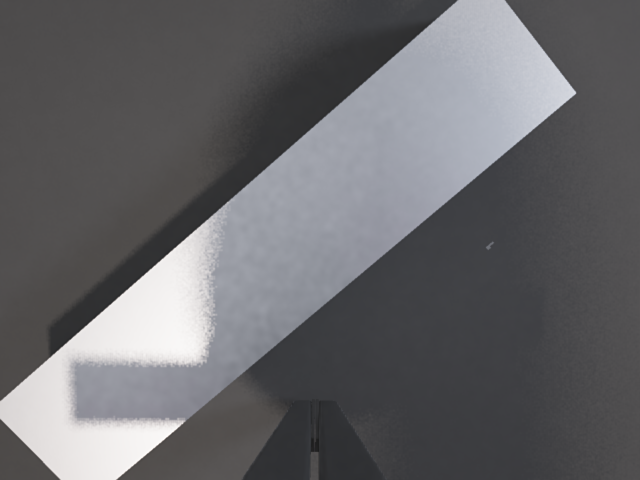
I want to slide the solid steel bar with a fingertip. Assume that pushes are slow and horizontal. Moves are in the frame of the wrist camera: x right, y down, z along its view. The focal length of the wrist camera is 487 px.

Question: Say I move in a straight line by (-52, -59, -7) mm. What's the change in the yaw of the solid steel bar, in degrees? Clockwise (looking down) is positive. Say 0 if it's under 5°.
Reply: 41
